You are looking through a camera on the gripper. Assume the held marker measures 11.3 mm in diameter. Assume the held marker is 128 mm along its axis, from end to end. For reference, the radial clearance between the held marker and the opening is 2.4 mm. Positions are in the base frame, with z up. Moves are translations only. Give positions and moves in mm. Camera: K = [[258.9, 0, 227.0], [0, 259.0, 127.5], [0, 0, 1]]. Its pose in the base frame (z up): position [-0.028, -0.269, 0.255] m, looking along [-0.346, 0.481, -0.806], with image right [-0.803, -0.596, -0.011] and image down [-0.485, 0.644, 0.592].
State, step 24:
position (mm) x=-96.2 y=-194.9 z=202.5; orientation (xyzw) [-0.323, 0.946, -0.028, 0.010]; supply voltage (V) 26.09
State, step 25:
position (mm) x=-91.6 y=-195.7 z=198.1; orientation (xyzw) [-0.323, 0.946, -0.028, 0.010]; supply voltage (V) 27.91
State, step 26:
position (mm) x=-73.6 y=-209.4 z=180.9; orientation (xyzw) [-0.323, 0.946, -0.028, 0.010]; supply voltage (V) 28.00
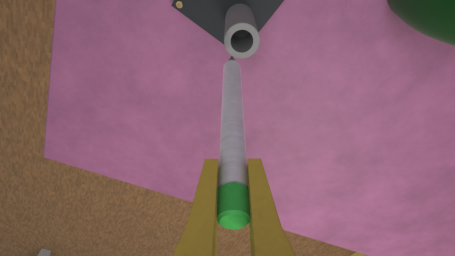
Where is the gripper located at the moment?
x=-73.6 y=-209.4 z=180.9
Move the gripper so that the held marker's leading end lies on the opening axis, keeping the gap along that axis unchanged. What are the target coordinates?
x=-74.0 y=-220.8 z=180.9
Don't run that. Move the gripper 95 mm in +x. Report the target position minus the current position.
x=95.0 y=0.0 z=0.0
